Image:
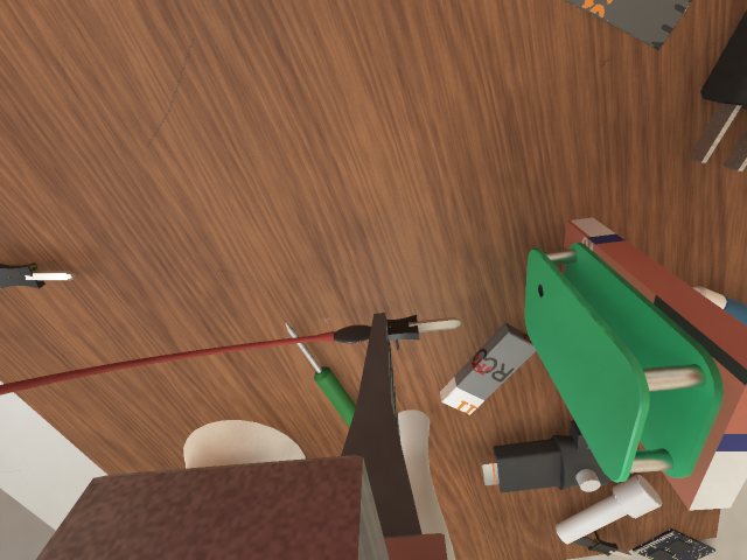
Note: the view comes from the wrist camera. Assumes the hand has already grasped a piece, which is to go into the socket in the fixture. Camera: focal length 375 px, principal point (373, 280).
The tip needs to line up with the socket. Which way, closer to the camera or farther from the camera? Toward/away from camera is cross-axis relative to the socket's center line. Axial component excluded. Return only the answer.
farther

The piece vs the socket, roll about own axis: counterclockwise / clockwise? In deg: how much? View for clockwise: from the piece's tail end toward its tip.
Hard to tell from this view: somewhere between 24° clockwise and 22° counterclockwise. A closer look or another angle would help.

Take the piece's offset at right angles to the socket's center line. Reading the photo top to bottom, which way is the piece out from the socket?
Toward the bottom

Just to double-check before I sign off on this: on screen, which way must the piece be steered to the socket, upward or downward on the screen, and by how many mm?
Upward, 7.7 mm
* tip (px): (460, 322)
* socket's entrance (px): (540, 290)
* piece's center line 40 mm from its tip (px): (345, 334)
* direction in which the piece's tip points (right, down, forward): [0.99, -0.12, -0.09]
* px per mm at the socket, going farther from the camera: 1.0
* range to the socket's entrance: 14.3 cm
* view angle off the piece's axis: 83°
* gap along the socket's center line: 29.5 mm
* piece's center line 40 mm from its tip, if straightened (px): (345, 334)
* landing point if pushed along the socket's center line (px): (548, 312)
